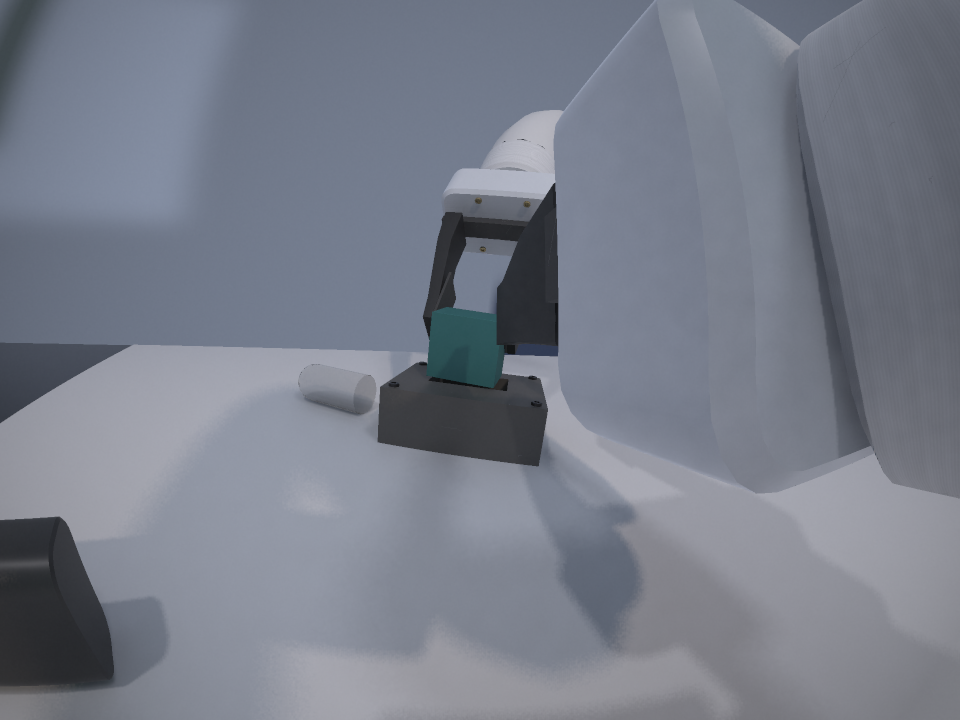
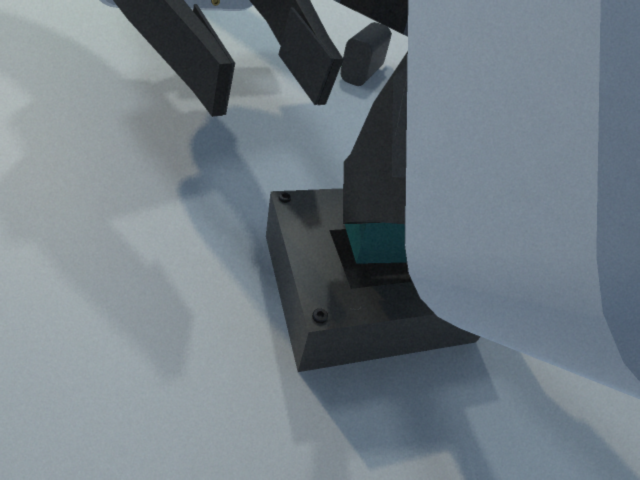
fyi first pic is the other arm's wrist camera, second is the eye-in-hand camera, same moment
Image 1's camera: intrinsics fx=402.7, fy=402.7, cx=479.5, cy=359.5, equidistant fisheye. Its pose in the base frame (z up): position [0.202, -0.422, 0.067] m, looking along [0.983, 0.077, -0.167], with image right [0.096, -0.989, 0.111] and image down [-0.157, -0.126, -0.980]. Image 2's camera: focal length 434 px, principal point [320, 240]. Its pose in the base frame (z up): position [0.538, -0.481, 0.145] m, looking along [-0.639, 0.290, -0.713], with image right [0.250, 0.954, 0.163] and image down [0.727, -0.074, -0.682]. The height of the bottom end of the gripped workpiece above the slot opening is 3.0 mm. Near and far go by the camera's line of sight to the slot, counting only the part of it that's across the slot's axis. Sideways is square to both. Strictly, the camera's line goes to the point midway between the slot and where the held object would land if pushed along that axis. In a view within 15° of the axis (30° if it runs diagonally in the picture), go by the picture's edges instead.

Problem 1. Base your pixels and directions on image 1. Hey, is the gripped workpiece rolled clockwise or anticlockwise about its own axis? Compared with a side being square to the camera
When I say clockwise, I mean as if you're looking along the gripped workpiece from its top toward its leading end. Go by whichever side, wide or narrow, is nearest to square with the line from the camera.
Clockwise
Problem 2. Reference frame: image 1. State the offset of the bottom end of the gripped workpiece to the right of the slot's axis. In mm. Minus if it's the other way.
-3.4
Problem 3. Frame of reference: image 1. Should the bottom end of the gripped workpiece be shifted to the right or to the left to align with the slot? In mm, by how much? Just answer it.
Right, 3.4 mm
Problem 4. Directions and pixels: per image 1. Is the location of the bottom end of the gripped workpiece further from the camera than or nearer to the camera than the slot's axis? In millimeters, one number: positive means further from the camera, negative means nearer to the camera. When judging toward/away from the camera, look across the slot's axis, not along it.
-3.7
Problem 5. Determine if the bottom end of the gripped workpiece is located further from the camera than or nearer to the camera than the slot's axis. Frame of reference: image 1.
Nearer
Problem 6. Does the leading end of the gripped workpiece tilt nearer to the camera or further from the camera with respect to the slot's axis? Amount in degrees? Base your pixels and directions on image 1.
Further, 5 degrees
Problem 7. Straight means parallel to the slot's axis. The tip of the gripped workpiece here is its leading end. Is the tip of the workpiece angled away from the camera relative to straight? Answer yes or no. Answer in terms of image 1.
yes
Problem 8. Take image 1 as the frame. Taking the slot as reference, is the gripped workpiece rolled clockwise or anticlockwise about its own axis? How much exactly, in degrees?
Clockwise, 7 degrees
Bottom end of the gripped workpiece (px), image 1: [465, 375]
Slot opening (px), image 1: [470, 380]
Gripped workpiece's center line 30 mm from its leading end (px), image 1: [471, 324]
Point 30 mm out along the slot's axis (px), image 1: [476, 329]
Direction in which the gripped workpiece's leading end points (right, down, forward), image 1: [-0.12, 0.96, 0.25]
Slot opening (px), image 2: [388, 253]
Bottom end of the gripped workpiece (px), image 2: [393, 241]
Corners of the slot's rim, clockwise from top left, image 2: [329, 230], [419, 223], [449, 277], [350, 288]
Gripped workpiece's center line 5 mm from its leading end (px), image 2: [395, 232]
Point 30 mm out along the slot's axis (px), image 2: [410, 200]
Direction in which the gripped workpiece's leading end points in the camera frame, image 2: [-0.12, 0.74, 0.66]
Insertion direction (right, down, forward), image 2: [-0.16, 0.68, 0.71]
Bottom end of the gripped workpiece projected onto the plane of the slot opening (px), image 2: [391, 245]
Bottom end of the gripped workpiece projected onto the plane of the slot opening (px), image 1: [464, 380]
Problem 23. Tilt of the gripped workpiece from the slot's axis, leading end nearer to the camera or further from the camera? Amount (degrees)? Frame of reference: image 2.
Nearer, 3 degrees
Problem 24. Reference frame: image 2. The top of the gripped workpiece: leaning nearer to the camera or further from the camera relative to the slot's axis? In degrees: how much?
Further, 3 degrees
